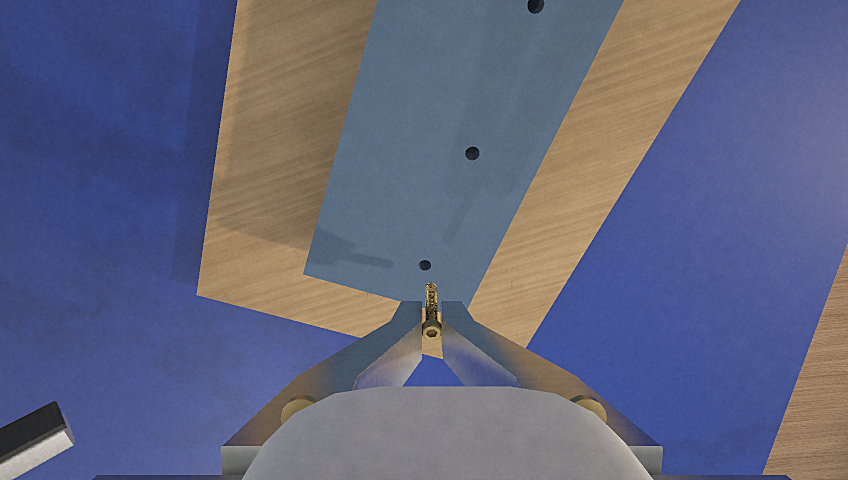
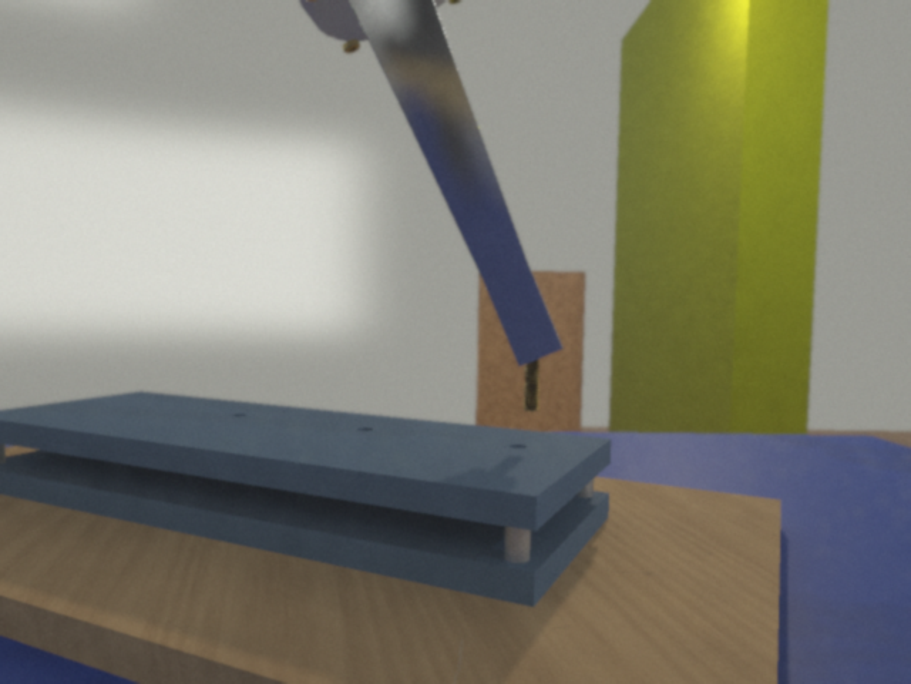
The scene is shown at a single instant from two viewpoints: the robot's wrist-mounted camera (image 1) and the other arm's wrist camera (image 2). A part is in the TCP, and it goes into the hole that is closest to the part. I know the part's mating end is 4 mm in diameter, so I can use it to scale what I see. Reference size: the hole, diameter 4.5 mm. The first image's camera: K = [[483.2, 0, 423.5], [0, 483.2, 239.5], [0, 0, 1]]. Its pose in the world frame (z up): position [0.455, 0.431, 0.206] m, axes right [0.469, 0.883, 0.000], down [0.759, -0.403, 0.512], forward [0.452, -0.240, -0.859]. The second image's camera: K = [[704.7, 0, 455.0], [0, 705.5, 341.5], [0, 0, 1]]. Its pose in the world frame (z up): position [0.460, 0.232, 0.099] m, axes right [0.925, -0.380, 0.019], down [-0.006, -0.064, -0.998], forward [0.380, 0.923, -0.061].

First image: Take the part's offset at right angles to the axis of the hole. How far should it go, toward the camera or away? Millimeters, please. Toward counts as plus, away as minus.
+3.1 mm

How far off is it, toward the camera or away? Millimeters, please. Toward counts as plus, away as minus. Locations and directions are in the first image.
-3.1 mm
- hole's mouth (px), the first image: (424, 265)
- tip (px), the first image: (430, 286)
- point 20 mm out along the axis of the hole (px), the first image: (425, 300)
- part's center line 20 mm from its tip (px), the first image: (431, 325)
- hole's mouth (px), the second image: (517, 446)
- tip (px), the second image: (530, 410)
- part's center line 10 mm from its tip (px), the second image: (531, 370)
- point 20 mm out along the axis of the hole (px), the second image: (519, 366)
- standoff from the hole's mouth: 8.8 mm
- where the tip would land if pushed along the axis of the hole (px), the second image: (529, 445)
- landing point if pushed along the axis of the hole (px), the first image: (430, 272)

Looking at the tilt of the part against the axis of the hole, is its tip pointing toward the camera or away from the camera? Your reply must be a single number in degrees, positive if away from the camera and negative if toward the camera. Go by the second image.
0
